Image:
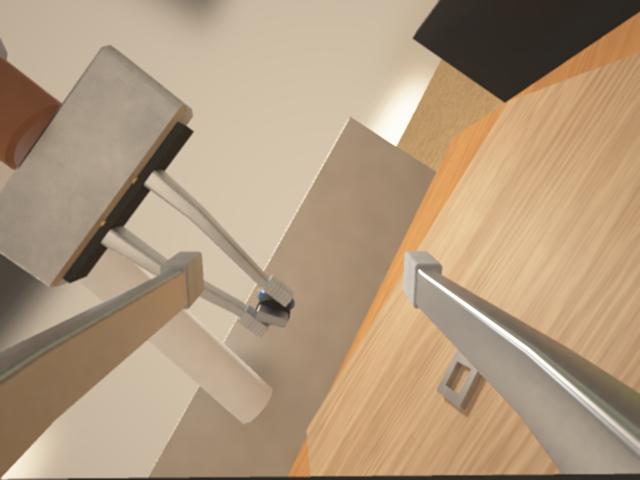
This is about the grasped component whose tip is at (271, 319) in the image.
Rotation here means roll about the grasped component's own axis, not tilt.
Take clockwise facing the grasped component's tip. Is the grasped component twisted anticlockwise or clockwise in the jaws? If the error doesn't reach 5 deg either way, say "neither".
Anticlockwise
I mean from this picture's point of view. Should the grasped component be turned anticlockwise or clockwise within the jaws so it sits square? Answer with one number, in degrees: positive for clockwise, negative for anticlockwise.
20
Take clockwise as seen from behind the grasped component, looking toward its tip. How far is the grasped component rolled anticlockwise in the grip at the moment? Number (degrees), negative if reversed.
-20
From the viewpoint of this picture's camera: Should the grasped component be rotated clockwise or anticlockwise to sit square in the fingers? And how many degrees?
20 deg clockwise
